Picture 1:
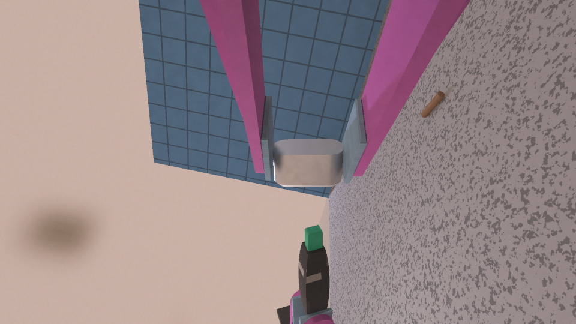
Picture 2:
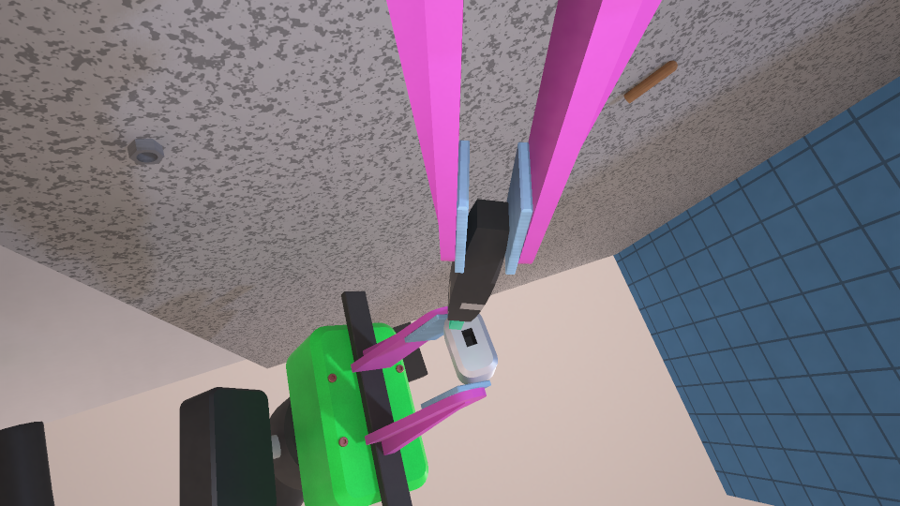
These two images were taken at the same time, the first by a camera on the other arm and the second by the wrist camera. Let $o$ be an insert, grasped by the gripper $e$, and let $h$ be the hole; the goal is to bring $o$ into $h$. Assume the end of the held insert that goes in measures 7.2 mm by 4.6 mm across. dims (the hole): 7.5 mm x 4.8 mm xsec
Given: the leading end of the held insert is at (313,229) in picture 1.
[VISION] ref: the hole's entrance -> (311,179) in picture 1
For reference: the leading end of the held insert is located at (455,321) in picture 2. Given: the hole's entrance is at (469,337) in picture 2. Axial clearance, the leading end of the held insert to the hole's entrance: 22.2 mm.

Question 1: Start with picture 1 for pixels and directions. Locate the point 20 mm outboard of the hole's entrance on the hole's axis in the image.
(311,216)
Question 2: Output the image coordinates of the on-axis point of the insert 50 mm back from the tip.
(313,294)
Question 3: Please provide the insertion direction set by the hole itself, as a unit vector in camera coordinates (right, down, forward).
[-0.03, -0.90, -0.43]
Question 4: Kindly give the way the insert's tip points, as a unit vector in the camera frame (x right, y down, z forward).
[-0.05, -0.84, -0.54]
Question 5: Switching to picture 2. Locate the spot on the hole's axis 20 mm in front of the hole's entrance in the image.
(471,320)
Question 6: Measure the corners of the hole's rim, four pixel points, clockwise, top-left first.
(461,330), (471,327), (477,343), (467,347)
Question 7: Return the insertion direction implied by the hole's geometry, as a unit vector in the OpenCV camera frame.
[-0.01, 0.48, 0.88]
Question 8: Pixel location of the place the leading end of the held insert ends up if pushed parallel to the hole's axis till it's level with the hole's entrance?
(454,339)
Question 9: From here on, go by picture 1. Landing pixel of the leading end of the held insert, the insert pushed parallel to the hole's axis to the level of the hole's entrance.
(313,187)
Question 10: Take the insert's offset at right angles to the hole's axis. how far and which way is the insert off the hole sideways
1.1 mm right
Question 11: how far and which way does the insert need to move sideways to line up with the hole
1.1 mm left
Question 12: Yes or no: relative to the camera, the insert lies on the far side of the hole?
No
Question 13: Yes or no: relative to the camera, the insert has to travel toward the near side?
No
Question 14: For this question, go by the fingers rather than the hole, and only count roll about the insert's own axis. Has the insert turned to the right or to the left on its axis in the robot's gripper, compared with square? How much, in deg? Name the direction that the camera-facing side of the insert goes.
0 deg
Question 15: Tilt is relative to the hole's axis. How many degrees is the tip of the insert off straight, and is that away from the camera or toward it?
7°, toward the camera
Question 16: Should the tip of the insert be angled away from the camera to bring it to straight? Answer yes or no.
yes
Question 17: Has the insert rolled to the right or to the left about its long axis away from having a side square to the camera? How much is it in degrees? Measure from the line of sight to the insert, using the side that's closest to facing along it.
Can't tell exactly from this view: somewhere between 2 deg left and 27 deg right. I'd look again from closer, or from another side.
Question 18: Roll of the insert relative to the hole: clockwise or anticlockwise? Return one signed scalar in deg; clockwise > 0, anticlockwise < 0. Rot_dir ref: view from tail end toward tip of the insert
21
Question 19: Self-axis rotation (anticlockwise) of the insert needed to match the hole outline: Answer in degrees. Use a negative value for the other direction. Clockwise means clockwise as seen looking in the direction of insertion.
21
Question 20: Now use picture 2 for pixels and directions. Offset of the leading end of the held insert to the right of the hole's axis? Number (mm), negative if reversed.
-6.3
